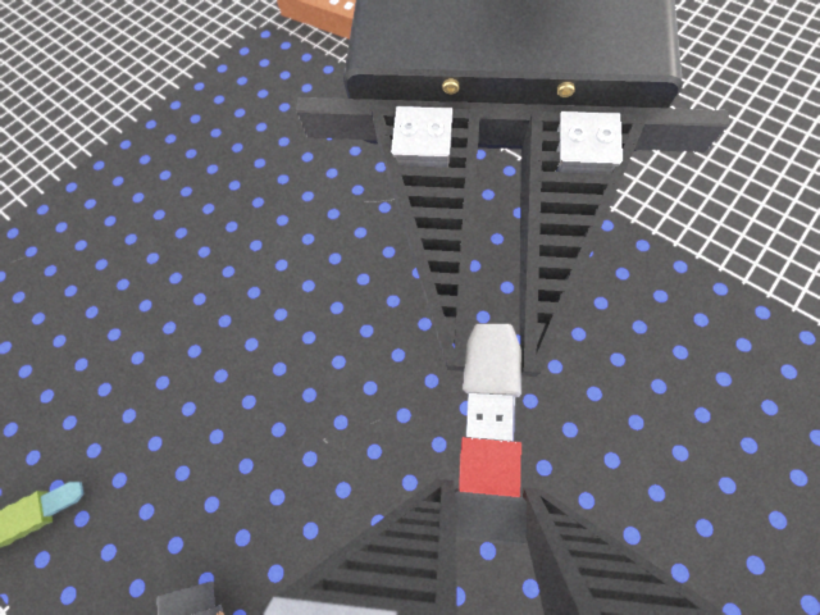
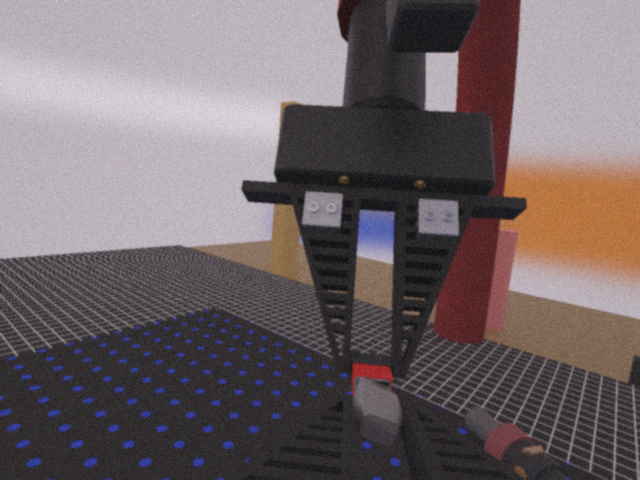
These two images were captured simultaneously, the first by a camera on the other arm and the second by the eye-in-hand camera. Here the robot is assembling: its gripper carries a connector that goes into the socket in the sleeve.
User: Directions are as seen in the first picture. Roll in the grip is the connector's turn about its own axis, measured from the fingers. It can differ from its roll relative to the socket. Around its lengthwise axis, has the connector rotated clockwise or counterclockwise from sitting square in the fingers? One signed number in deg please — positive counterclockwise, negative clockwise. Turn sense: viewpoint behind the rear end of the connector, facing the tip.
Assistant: -15
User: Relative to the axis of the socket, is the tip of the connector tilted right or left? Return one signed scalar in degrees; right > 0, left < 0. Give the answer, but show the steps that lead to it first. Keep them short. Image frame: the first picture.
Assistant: Tip at [490, 439]
30 mm back along its center line: [494, 330]
If it were straight, that would be at [494, 330]
The difference has a component of 0.0 px left
At about 3.57 px/mm, that's 0.0 / 3.57 = 0.0 mm
Its rear end leans asin(0.0 / 30) = 0° that way
Answer: 0
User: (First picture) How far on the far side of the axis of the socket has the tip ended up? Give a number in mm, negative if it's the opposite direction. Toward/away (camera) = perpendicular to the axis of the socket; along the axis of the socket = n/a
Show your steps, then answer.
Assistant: The first picture: tip at [490, 439], socket at [490, 440]
The second picture: tip at [372, 386], socket at [372, 386]
Let g be the gap along the axis, d the offset away from the first picture's camera, and s the offset to the right in the first picture
s ≈ -0.1 mm
In the first picture it looks 0.2 mm out along the axis: 1.0 g - 0.03 d = 0.2
In the second picture it looks 0.0 mm out along the axis: 0.38 g + 0.88 d - 0.29 s = 0.0
Solving: g = 0.2 mm, d = -0.1 mm
Answer: -0.1
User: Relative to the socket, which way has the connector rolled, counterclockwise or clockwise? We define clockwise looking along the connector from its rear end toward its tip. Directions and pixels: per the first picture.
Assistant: Clockwise
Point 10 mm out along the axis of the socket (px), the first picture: [491, 402]
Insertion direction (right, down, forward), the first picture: [-0.09, 0.95, -0.29]
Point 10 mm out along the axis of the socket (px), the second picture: [374, 398]
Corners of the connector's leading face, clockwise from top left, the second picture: [359, 375], [389, 387], [385, 398], [355, 386]
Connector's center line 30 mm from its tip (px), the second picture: [378, 428]
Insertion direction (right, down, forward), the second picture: [0.08, -0.01, 1.00]
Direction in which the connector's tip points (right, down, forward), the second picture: [0.08, -0.01, 1.00]
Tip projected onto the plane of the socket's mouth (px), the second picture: [372, 386]
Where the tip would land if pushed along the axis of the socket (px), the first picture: [490, 440]
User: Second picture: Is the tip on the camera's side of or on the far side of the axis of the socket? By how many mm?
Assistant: 0.0 mm
